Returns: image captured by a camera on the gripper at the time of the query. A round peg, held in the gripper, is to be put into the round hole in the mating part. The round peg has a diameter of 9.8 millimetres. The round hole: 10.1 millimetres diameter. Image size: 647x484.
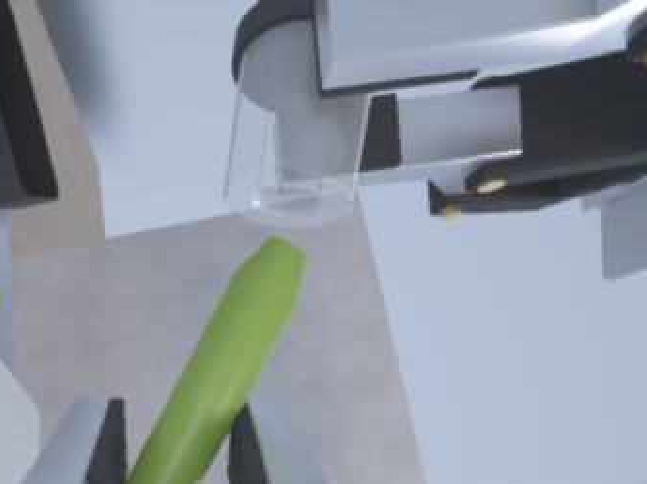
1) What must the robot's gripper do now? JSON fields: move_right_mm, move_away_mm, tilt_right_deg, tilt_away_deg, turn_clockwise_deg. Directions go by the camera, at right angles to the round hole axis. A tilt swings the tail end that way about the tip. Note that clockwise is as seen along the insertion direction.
{"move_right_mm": -1.1, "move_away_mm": 15.9, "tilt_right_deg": 20, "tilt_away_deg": 1, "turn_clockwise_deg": 0}
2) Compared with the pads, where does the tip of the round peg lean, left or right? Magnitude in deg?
27° right
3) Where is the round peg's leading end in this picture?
[286, 250]
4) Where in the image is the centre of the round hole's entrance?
[286, 203]
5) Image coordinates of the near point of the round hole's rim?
[288, 189]
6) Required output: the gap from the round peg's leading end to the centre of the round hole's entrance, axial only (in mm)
12.6
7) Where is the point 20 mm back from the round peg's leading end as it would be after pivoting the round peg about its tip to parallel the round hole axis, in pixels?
[264, 397]
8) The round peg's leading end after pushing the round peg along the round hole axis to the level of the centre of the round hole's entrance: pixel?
[301, 152]
